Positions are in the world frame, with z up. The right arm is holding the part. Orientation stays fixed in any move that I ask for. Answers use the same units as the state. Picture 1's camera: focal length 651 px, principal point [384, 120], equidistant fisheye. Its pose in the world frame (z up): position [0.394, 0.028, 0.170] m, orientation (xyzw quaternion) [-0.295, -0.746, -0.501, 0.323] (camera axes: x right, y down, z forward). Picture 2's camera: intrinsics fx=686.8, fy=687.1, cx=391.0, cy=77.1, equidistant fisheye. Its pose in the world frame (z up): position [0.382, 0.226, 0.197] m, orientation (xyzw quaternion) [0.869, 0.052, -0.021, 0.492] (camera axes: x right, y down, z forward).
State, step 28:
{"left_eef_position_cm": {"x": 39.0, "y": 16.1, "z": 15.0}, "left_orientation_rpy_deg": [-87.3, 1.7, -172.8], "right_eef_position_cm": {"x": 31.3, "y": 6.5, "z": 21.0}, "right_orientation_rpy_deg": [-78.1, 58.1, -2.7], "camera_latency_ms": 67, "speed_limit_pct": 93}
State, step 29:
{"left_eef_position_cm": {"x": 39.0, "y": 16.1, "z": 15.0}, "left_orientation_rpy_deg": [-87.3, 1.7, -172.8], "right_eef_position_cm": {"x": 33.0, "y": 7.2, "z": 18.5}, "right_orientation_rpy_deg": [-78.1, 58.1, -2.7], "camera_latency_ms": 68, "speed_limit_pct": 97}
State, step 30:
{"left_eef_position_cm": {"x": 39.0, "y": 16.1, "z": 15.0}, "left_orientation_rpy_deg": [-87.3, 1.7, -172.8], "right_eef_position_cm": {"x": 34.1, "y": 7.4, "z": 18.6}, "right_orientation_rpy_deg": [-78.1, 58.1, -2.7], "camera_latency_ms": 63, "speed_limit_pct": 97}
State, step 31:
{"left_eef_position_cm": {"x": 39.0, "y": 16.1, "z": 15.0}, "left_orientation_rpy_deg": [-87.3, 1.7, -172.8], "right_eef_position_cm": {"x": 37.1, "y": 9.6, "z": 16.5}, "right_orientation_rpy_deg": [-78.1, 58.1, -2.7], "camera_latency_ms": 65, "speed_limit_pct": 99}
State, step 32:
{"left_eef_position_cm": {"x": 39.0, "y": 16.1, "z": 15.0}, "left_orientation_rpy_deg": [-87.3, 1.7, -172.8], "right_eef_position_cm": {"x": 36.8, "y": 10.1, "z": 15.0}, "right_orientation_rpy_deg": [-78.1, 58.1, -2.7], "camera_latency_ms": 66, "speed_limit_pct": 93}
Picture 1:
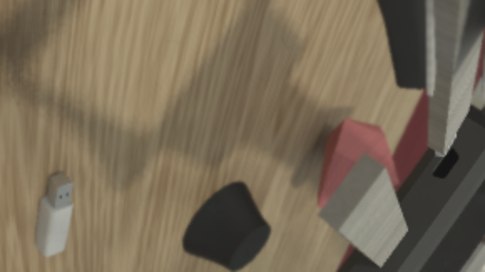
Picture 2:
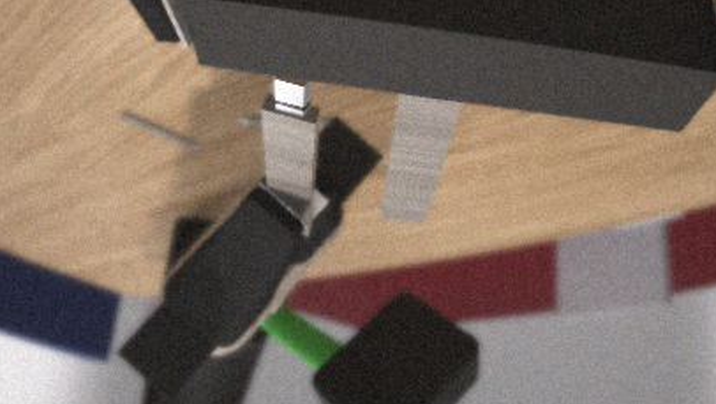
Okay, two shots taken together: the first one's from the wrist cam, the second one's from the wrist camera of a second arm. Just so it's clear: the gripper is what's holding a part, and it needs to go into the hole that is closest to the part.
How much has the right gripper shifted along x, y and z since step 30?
{"x": 2.7, "y": 2.7, "z": -3.6}
